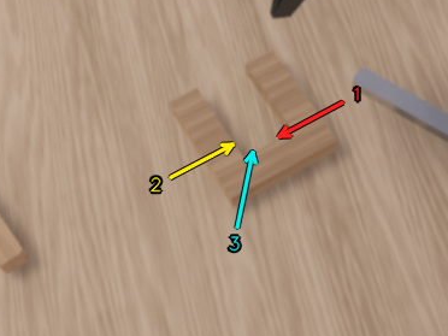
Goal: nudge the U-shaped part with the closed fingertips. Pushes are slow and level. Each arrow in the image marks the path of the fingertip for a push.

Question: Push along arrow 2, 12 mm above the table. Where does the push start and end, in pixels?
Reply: From (170, 177) to (232, 144)

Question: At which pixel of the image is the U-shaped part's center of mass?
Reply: (257, 132)

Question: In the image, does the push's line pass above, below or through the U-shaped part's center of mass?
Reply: Through it

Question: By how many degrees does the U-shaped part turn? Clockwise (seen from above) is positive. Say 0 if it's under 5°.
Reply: 0
